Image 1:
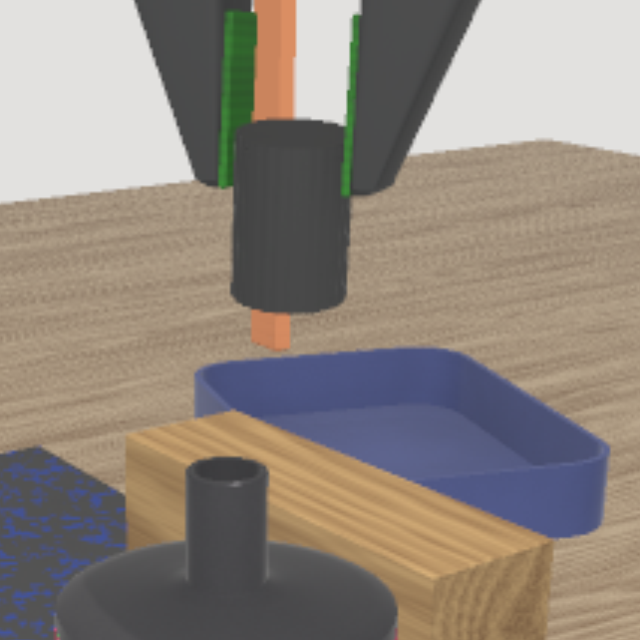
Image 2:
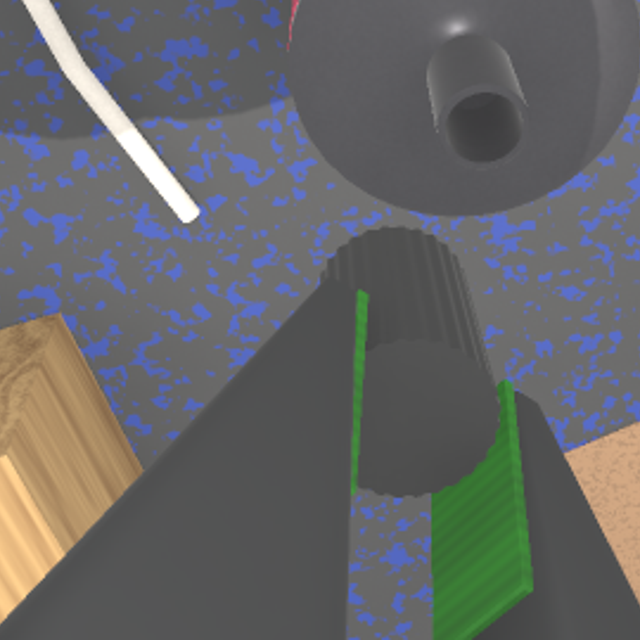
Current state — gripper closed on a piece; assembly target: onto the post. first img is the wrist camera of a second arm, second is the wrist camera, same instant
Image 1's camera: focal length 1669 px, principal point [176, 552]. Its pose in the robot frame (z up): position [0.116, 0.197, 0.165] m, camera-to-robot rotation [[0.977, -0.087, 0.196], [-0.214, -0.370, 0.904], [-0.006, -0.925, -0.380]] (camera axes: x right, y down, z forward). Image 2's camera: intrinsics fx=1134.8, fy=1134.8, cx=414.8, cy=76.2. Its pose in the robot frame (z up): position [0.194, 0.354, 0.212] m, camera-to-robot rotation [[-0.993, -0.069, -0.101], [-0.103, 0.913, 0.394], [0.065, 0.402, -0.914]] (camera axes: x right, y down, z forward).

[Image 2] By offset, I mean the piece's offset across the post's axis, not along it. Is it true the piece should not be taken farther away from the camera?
Yes

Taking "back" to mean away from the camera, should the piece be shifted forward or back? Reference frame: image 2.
forward

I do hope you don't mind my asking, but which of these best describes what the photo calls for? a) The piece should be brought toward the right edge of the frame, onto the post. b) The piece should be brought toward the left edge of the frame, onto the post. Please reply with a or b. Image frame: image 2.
a

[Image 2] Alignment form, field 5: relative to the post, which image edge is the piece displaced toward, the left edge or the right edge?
Left edge

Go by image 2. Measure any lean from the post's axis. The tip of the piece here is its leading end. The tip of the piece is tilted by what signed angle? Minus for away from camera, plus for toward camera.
-6°

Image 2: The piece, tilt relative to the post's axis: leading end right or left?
Left

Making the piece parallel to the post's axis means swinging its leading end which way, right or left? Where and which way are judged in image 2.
Right

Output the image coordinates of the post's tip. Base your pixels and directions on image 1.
[226, 469]

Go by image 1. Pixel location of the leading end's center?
[288, 294]

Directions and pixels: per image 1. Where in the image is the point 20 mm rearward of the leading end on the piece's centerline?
[294, 156]

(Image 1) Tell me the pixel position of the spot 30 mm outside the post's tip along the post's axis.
[228, 260]

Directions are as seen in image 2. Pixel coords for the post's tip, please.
[484, 128]

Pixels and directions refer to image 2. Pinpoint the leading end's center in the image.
[392, 295]

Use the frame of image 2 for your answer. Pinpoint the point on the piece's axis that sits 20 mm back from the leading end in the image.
[406, 399]

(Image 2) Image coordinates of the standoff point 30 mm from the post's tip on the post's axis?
[519, 259]

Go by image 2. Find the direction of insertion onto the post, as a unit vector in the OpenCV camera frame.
[-0.07, -0.40, 0.91]

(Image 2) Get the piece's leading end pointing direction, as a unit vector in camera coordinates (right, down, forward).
[-0.09, -0.30, 0.95]

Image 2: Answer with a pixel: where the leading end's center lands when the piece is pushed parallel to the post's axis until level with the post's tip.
[384, 194]

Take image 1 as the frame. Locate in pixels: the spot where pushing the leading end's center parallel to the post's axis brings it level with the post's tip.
[285, 441]
